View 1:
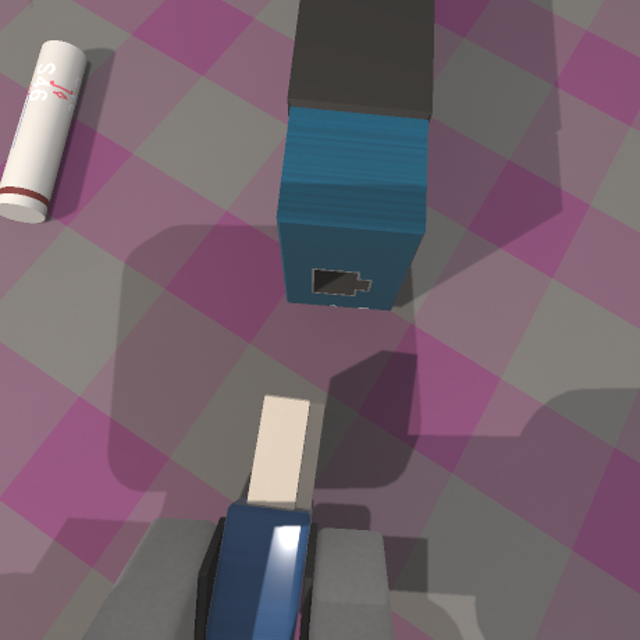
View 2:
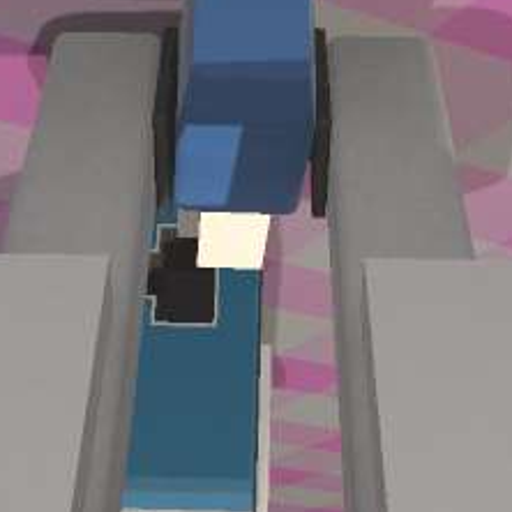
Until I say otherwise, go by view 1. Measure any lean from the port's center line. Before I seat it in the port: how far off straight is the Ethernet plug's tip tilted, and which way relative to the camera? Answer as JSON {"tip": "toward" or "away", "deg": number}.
{"tip": "toward", "deg": 3.8}

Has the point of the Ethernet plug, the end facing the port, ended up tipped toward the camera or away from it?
Toward the camera

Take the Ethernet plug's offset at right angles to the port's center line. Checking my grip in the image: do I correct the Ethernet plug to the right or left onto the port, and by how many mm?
Right, 5 mm

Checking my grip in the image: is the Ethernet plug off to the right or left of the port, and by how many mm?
Left, 5 mm

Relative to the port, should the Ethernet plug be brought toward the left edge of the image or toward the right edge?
It should be brought toward the right edge.

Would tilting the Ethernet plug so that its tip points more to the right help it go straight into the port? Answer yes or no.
no

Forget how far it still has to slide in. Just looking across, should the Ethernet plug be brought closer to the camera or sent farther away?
farther away

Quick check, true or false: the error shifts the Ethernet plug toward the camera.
True

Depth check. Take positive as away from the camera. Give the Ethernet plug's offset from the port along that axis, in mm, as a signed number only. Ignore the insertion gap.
-1
